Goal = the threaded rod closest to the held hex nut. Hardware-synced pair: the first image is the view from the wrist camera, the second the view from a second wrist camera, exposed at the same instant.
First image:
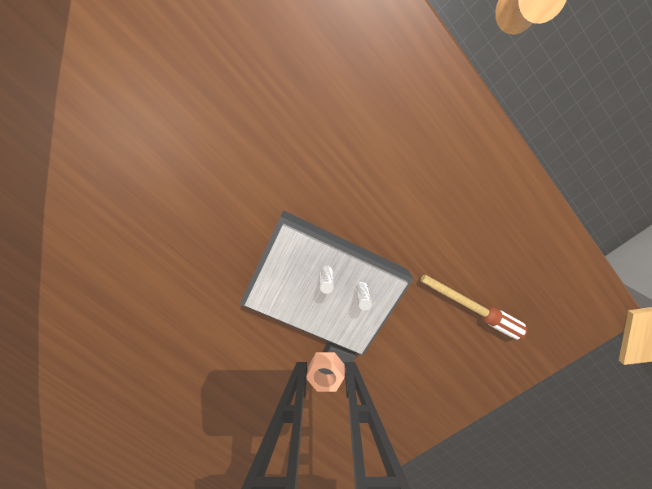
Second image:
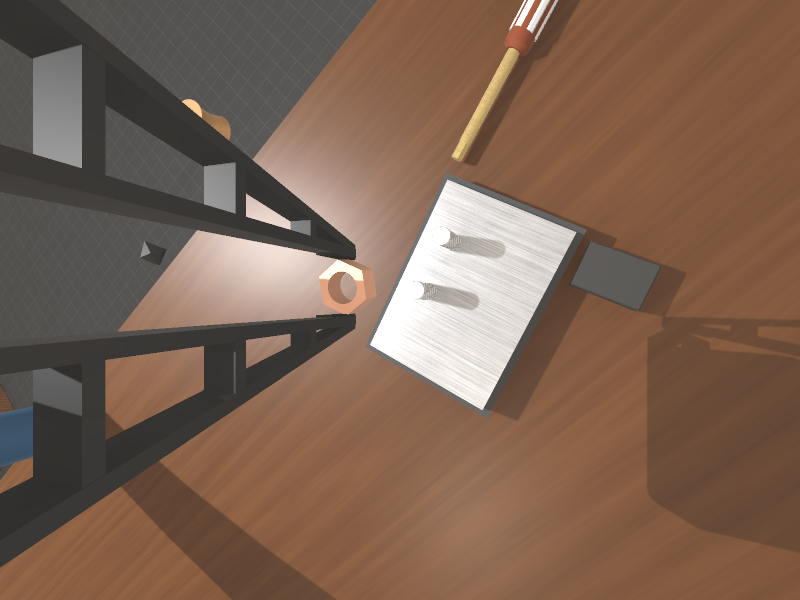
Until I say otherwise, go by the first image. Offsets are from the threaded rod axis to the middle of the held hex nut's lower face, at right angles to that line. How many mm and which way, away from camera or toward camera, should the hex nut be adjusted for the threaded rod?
1.6 mm toward the camera.
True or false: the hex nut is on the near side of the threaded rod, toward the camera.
False
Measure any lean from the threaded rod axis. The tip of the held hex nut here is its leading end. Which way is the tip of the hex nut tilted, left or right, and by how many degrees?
Right, 7 degrees
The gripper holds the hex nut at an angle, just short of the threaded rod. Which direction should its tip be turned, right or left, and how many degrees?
Left, 7 degrees
